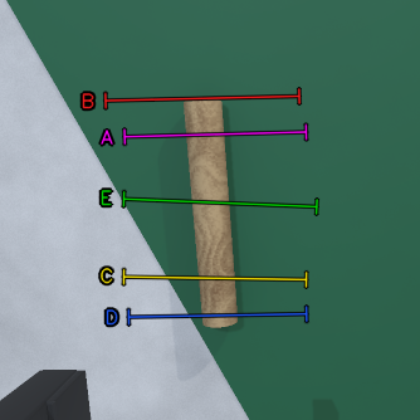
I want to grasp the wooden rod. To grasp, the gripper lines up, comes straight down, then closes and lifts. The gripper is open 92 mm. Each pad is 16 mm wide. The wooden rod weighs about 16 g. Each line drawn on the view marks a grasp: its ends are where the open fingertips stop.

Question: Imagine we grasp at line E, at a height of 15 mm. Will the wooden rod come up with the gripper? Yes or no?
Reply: No
